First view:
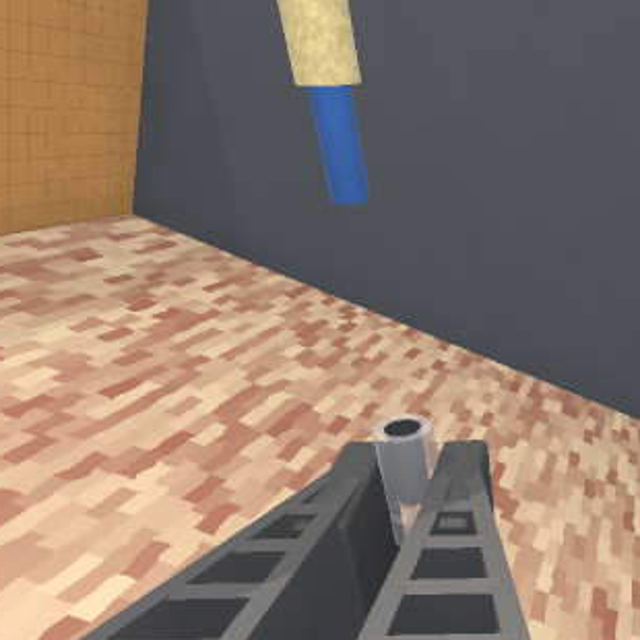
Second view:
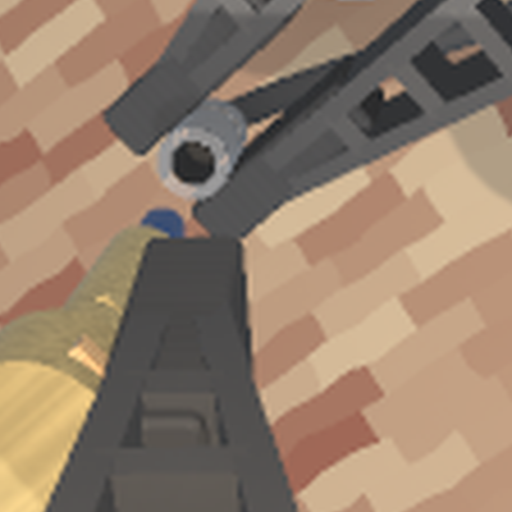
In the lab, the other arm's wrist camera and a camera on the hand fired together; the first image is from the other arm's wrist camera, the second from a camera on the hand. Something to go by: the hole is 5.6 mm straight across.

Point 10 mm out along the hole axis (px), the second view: (181, 180)
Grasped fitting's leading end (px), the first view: (351, 201)
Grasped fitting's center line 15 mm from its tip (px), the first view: (326, 69)
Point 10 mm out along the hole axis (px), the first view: (392, 371)
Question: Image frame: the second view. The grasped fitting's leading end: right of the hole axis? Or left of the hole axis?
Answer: Right
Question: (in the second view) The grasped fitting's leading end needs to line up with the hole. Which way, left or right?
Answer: Left
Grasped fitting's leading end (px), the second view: (163, 228)
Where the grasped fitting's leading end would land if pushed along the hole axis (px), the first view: (395, 432)
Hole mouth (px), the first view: (402, 427)
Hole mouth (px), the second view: (192, 163)
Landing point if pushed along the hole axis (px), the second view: (205, 161)
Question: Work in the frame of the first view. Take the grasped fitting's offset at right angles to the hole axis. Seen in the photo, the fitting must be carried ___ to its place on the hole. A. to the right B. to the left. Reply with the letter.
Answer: A
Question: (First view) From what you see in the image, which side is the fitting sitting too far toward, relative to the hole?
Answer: The left
